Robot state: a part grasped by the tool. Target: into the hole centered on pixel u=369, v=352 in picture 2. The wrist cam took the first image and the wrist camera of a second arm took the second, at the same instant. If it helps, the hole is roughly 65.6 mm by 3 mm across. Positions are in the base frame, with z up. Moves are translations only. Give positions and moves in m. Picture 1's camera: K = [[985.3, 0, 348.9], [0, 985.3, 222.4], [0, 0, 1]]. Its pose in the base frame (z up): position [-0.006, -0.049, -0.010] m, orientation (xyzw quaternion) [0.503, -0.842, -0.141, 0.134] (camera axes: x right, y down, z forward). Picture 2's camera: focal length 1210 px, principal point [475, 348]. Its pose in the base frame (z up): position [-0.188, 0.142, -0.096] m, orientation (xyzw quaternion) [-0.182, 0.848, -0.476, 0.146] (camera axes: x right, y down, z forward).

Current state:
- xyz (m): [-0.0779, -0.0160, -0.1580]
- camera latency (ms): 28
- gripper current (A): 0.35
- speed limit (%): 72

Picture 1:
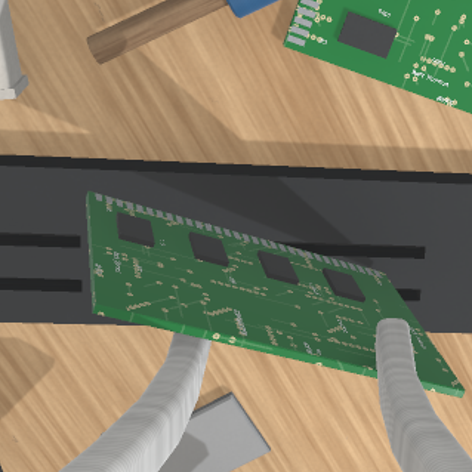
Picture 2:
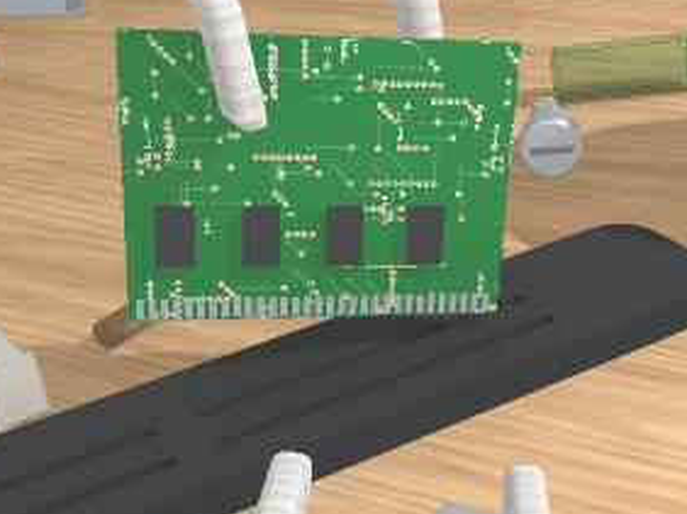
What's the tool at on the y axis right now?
-0.0160 m
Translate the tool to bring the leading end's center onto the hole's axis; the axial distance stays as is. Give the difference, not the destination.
[-0.0079, -0.0026, 0.0000]
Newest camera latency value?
28 ms
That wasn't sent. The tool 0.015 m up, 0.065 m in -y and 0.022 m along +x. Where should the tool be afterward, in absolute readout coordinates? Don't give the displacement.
[-0.0559, -0.0810, -0.1430]
